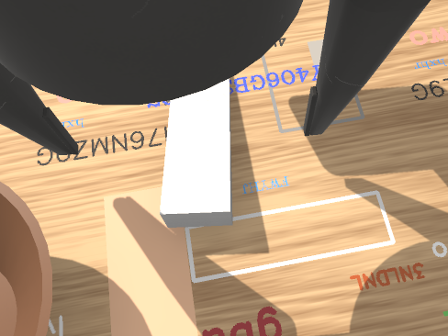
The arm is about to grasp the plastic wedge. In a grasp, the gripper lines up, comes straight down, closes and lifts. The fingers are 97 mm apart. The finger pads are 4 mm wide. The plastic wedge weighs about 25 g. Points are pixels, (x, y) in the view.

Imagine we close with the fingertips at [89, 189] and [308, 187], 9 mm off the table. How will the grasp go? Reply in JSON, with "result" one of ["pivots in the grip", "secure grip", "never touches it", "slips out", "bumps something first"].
{"result": "secure grip"}
